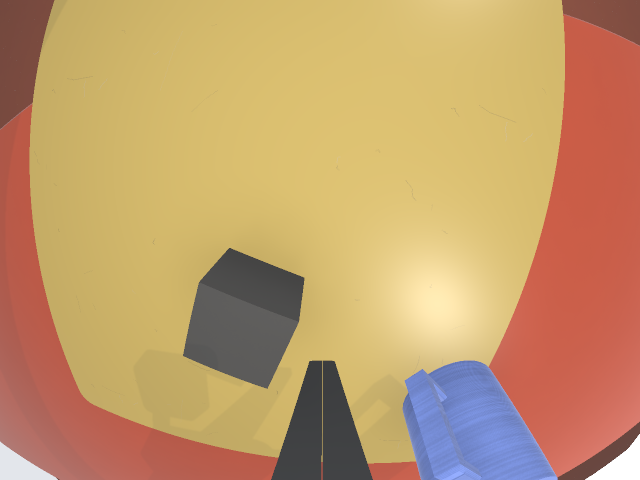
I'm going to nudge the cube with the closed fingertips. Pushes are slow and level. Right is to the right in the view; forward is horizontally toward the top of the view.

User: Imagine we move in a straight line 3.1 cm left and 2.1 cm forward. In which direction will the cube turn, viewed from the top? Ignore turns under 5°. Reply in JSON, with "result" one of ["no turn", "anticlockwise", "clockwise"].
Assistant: {"result": "anticlockwise"}
